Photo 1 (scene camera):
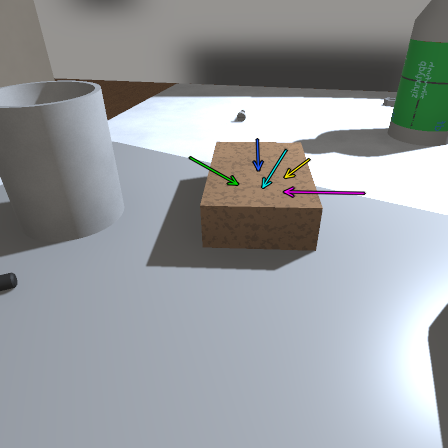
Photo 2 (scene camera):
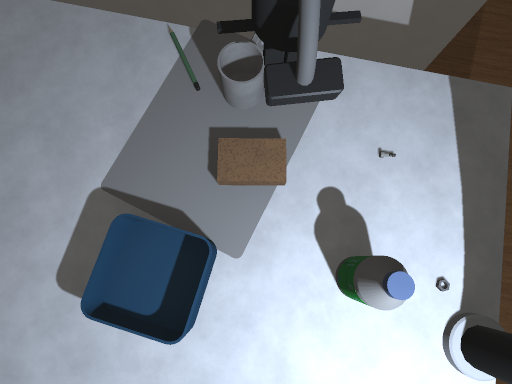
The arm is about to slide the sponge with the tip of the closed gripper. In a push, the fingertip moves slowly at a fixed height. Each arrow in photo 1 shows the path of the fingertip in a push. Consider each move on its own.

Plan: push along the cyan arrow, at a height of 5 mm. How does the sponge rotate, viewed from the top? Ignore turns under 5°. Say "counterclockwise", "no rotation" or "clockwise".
no rotation

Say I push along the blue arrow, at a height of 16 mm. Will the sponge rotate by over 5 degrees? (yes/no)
no

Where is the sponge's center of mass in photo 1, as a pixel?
(258, 187)
